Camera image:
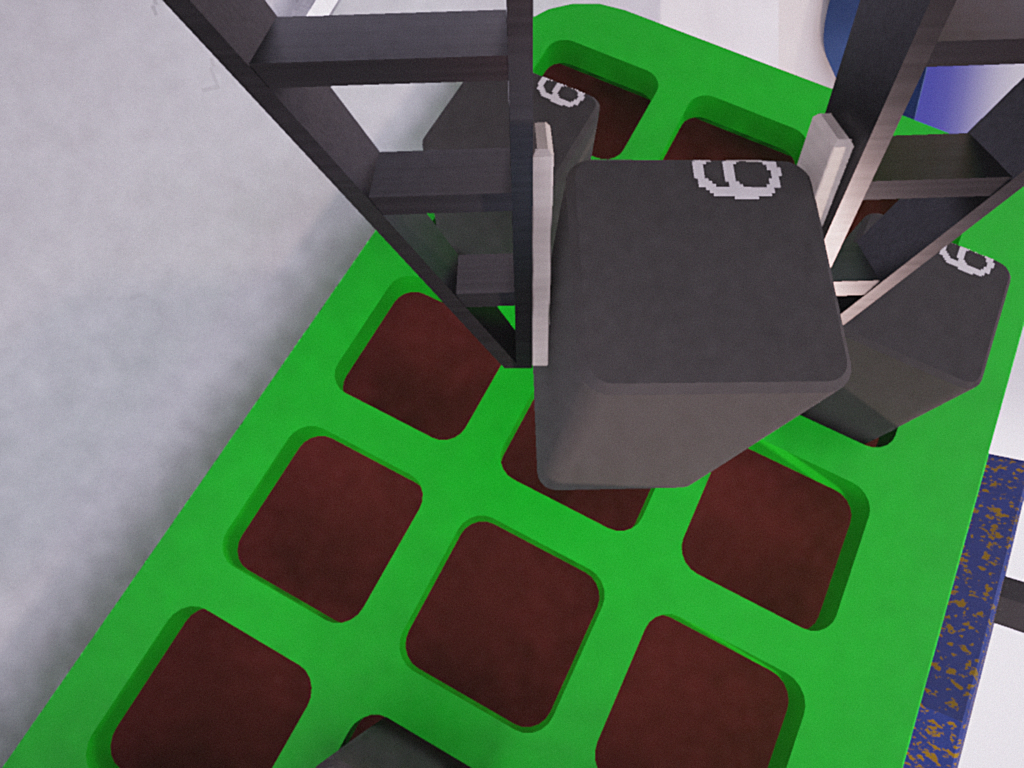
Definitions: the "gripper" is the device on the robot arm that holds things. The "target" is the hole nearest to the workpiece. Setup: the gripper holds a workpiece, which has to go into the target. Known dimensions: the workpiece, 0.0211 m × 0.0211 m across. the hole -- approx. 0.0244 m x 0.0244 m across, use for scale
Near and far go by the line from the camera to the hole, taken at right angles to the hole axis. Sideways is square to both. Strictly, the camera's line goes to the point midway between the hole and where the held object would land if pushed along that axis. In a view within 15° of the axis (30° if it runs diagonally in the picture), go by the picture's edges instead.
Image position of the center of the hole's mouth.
[593, 436]
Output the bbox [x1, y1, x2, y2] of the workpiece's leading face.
[536, 344, 692, 486]
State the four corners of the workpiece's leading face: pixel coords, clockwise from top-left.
[536, 345], [676, 344], [692, 483], [542, 486]
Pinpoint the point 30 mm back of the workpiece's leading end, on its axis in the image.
[673, 315]
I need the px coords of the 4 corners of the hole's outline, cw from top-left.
[558, 343], [692, 406], [631, 540], [491, 468]
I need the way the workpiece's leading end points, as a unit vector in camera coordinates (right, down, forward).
[-0.05, 0.33, 0.94]
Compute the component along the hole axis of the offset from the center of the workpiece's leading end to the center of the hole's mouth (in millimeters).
18 mm
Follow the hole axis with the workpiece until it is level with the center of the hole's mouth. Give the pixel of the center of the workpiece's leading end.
[595, 446]
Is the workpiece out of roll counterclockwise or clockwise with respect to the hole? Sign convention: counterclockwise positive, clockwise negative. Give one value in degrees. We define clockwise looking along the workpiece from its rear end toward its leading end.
+29
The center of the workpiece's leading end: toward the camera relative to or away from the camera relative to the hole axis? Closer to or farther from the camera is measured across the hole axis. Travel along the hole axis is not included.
toward
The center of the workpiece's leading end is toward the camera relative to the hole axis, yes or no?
yes
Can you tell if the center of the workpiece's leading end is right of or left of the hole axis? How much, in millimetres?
right, 1 mm
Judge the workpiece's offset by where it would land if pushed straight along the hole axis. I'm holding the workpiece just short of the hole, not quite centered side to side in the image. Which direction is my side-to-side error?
Rightward.
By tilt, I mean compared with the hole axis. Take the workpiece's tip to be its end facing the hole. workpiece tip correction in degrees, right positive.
2
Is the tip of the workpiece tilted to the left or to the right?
The tip is tilted to the left.
